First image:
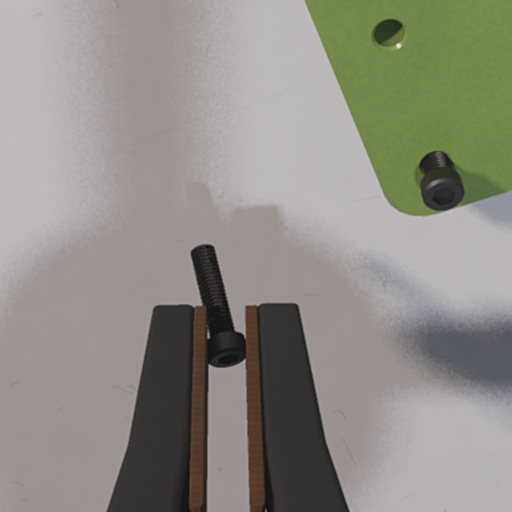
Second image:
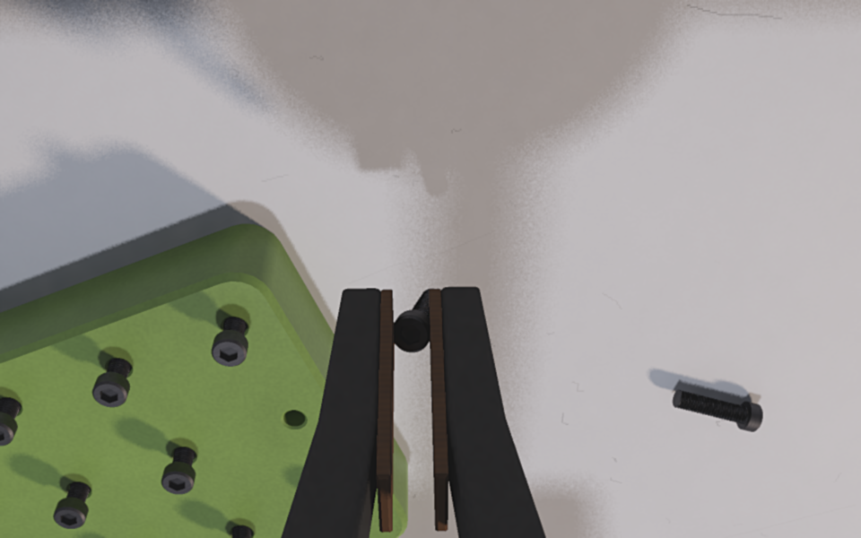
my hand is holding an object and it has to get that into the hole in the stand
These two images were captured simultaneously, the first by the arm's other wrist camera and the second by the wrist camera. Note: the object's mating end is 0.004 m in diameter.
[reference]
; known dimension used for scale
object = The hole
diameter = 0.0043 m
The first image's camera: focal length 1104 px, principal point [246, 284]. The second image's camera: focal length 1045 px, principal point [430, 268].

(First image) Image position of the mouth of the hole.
[389, 34]

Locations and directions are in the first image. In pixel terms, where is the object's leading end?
[202, 250]

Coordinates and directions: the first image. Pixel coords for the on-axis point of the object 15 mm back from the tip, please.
[223, 336]

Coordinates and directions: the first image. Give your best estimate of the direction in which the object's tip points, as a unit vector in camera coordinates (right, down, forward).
[-0.22, -0.86, 0.47]

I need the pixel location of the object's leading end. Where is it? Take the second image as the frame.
[432, 298]

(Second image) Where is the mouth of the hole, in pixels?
[294, 419]

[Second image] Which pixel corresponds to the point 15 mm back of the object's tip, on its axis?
[415, 326]

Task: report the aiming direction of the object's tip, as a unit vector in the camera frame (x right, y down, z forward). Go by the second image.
[0.18, -0.27, 0.95]

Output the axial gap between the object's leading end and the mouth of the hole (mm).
6.9 mm

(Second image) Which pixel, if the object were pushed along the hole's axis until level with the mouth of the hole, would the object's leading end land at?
[431, 276]

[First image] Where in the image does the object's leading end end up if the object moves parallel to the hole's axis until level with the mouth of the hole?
[202, 221]

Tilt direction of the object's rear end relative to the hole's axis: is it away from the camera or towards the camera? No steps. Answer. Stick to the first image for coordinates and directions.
away

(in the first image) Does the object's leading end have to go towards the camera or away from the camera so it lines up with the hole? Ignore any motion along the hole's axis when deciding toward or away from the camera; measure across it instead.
towards

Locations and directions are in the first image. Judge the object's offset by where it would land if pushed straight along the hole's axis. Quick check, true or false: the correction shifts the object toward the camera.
True

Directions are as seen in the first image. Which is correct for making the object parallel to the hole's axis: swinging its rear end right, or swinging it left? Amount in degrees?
left, 10°

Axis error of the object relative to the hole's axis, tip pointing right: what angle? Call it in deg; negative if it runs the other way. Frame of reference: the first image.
-10

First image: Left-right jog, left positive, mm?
-29.6 mm

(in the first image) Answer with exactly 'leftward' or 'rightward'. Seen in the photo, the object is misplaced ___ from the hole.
leftward

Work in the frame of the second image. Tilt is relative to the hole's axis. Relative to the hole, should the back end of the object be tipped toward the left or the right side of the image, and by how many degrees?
Toward the right side, 13 degrees

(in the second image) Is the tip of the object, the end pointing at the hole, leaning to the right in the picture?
Yes

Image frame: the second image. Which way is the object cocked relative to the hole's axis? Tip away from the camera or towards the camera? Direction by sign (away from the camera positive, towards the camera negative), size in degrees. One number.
17

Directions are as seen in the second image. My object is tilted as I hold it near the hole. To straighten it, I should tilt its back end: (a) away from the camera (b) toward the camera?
a
